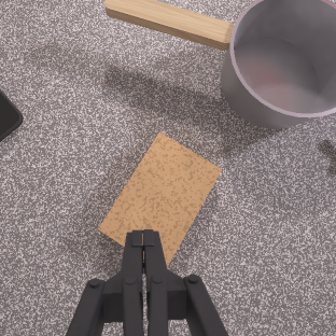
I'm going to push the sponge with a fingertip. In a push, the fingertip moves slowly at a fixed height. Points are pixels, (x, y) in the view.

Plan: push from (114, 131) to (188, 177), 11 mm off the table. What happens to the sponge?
It slides, and turns clockwise by about 50° (seen from above).
